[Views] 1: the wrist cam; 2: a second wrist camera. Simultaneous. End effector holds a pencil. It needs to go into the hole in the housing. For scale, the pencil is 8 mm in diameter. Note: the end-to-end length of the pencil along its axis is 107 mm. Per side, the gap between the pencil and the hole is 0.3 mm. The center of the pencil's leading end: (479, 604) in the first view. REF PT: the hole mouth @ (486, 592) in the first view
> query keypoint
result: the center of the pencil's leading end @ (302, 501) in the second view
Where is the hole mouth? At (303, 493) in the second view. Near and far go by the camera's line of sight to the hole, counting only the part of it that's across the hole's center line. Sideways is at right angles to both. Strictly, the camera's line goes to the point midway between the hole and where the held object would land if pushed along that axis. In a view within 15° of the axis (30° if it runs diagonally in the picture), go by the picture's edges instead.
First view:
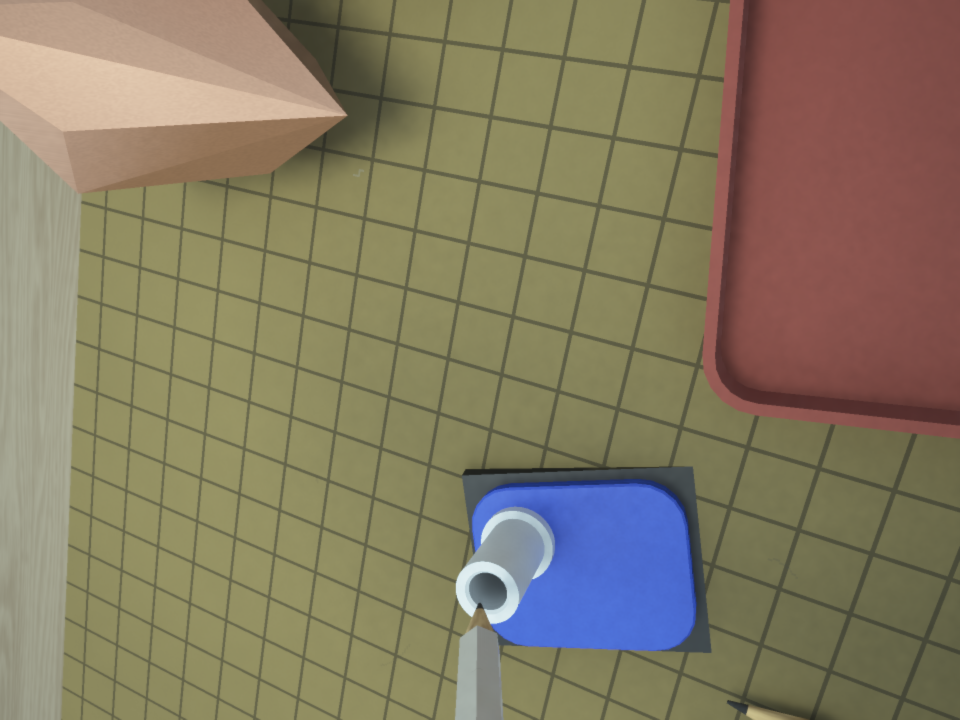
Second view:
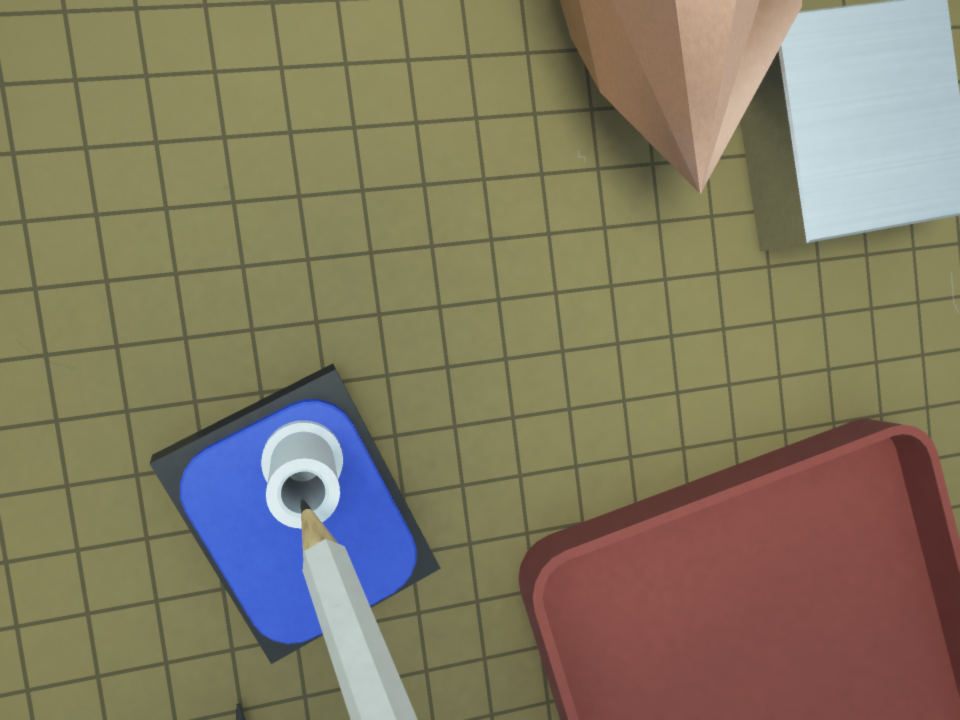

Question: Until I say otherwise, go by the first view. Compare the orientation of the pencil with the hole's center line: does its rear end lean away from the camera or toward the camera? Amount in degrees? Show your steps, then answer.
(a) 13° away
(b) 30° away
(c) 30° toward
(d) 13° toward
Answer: Leading end at (479, 604)
30 mm back along its center line: (479, 677)
If it were straight, that would be at (427, 687)
The difference has a component of 33.3 px toward the camera
At about 4.91 px/mm, that's 33.3 / 4.91 = 6.8 mm
Its rear end leans asin(6.8 / 30) = 13° that way, so its leading end points away from the camera
So: d

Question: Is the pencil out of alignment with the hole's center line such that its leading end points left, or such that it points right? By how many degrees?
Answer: Left, 13°
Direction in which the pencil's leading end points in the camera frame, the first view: [0.00, -0.09, 1.00]
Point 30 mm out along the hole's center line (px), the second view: (304, 549)
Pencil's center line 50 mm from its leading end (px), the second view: (374, 695)
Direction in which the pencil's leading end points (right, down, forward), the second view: [-0.39, -0.37, 0.84]
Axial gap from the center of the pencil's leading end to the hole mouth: 5.0 mm
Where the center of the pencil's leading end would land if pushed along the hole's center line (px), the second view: (302, 493)
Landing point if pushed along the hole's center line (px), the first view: (486, 593)
